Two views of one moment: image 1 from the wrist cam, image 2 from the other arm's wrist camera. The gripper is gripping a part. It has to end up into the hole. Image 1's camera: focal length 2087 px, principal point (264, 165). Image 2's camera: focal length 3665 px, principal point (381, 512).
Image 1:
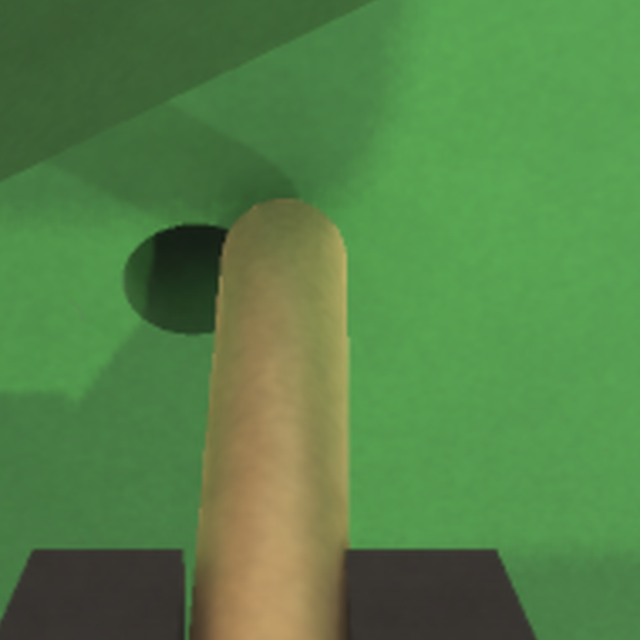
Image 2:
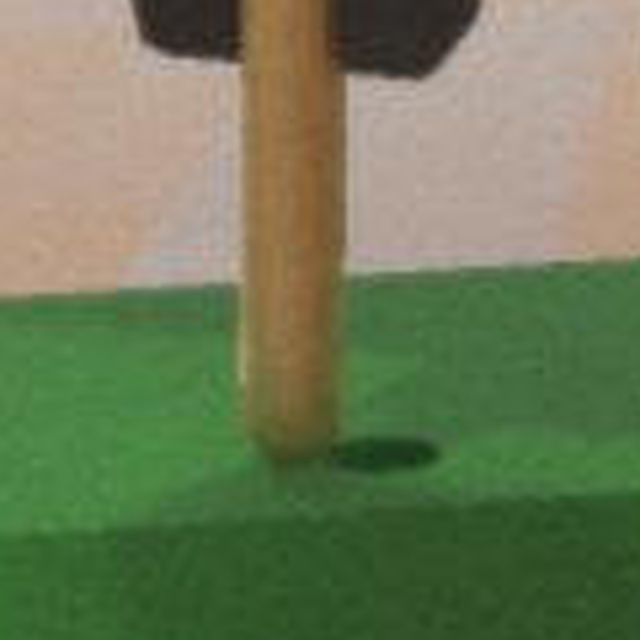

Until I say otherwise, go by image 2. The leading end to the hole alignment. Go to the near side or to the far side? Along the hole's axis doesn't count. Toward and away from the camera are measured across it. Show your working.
Image 2: leading end at (292, 462), hole at (383, 454)
Image 1: leading end at (285, 228), hole at (194, 280)
Let g be the gap along the axis, d the offset away from image 2's camera, and s the offset to the right in image 2
s ≈ -6.1 mm
In image 2 it looks -0.3 mm out along the axis: 0.95 g + 0.3 d = -0.3
In image 1 it looks -2.7 mm out along the axis: 0.64 g + 0.72 d + 0.27 s = -2.7
Solving: g = 0.2 mm, d = -1.6 mm
Answer: Far side
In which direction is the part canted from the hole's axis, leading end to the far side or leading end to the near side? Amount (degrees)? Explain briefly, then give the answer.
If it were straight, the part would be seen about 72° from end-on
It's seen about 65° from end-on
Its tail end leans 72 - 65 = 7° to the near side, so its leading end points to the far side
Answer: 7° to the far side
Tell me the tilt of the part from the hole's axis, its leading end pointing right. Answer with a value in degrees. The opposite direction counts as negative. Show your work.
Leading end at (292, 462)
30 mm back along its center line: (293, 36)
If it were straight, that would be at (278, 21)
The difference has a component of 15.1 px right
At about 15.54 px/mm, that's 15.1 / 15.54 = 1.0 mm
Its tail end leans asin(1.0 / 30) = 2° that way, so its leading end points left
Answer: -2
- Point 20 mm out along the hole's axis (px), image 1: (202, 540)
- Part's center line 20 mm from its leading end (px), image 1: (276, 452)
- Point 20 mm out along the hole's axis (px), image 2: (376, 166)
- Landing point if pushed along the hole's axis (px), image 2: (292, 464)
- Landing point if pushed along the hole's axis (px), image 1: (285, 226)
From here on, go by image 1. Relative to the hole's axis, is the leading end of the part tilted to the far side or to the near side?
Far side
